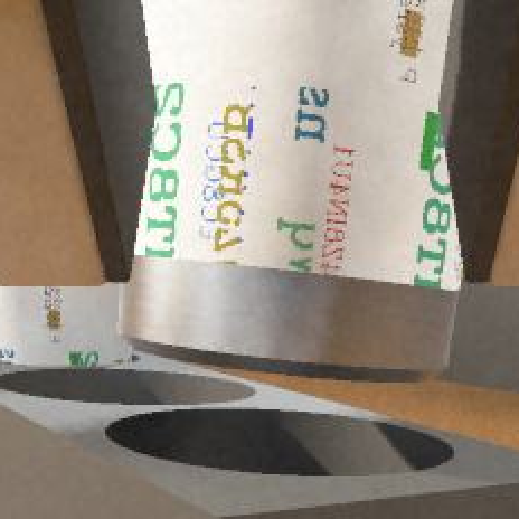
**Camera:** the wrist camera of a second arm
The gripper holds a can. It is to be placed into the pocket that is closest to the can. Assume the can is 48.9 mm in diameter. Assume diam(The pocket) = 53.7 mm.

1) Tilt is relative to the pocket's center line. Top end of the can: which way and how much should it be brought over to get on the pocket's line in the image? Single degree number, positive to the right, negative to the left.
-2°
